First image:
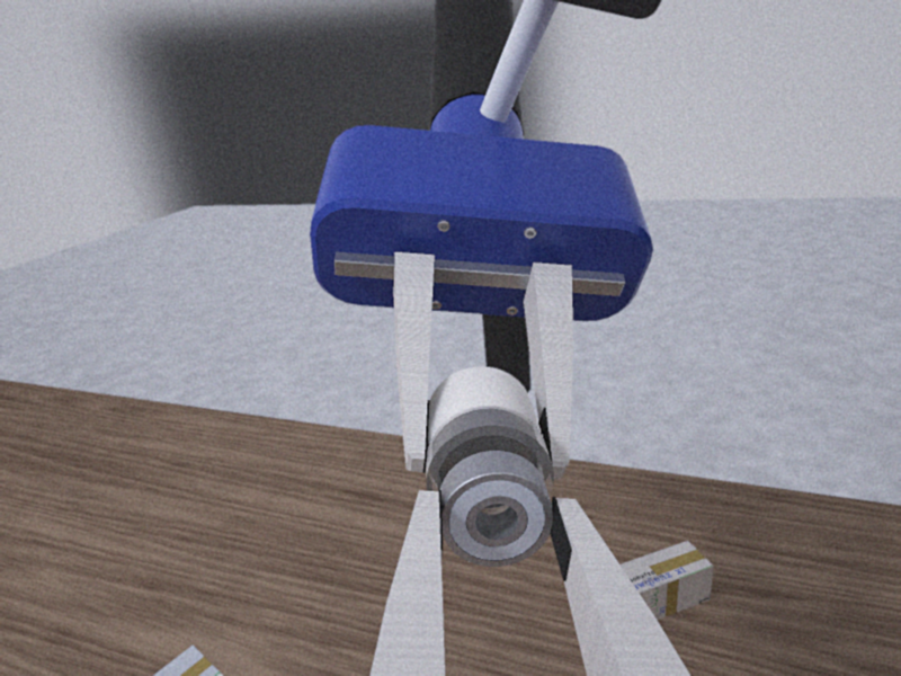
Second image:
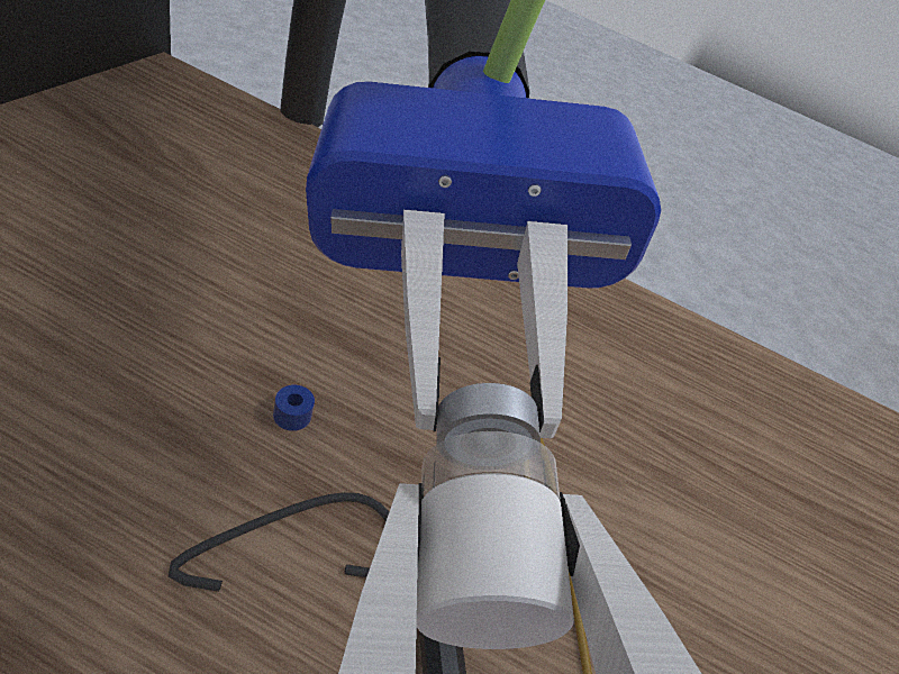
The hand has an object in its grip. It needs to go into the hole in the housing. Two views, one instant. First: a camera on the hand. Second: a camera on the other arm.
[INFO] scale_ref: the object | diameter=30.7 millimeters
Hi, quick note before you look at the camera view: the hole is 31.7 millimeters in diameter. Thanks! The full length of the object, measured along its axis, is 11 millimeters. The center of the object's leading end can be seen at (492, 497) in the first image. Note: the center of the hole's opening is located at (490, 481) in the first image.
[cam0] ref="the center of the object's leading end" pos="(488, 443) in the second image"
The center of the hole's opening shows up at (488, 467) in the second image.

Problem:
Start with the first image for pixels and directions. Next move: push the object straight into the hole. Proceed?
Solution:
Yes. It's lined up and straight, so slide it straight in.
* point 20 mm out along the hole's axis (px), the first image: (497, 524)
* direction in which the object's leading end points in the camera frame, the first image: [-0.04, -0.35, 0.94]
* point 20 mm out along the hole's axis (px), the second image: (487, 410)
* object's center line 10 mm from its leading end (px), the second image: (487, 415)
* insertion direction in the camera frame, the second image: [-0.02, 0.74, -0.67]
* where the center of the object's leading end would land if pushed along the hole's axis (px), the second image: (488, 467)
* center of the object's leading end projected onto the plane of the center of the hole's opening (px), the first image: (490, 481)
